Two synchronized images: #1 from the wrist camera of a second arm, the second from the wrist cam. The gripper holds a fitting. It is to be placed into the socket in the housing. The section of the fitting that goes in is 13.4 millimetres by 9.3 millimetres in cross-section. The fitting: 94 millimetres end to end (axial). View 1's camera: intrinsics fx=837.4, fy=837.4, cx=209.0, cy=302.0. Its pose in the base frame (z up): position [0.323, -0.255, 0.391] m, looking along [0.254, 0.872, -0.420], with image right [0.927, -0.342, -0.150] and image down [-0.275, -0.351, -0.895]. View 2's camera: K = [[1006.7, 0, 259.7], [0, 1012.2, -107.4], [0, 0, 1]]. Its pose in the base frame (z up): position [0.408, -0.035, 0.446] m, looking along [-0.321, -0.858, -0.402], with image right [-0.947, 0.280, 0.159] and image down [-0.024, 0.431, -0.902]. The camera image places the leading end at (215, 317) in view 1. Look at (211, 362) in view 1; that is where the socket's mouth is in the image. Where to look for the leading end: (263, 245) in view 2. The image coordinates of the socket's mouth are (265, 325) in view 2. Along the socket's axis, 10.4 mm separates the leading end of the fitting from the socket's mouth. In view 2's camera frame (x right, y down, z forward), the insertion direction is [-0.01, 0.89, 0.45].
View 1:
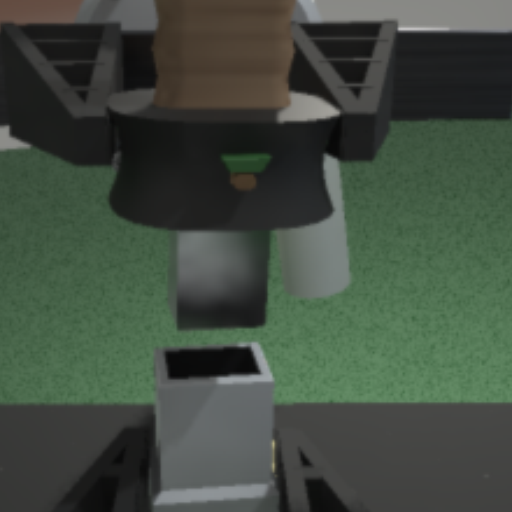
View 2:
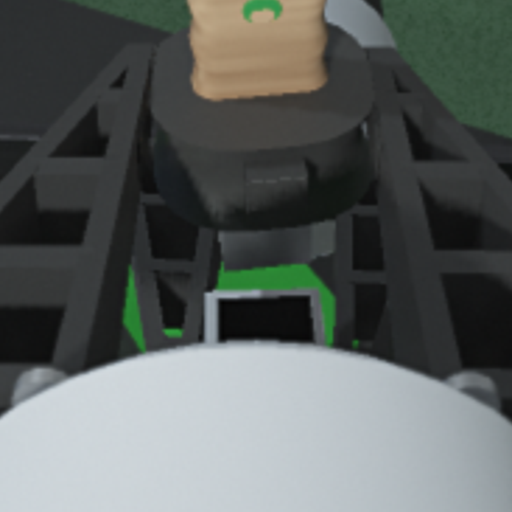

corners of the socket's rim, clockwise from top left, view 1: (163, 350), (250, 345), (261, 374), (168, 379)
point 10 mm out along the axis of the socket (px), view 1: (211, 305)
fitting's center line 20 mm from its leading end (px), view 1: (219, 189)
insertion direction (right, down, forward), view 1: [0.00, 0.93, 0.37]
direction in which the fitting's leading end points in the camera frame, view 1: [-0.02, 0.93, 0.37]
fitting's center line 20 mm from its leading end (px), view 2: (261, 144)
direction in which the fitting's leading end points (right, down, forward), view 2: [0.02, 0.89, 0.45]
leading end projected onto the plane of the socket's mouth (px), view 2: (263, 293)
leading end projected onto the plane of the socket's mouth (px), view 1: (215, 378)
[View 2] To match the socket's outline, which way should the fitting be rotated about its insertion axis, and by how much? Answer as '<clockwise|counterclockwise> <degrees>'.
clockwise 4
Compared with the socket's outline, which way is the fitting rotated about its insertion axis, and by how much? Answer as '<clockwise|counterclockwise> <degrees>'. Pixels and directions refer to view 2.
counterclockwise 4
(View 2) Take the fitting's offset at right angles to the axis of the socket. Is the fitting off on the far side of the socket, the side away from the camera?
Yes
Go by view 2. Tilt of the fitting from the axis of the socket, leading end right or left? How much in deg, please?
2 degrees right
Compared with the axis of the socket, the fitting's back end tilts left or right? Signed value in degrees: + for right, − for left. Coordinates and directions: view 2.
-2
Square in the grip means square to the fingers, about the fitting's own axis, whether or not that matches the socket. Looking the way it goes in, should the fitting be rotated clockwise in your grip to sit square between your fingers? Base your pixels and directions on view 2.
Yes
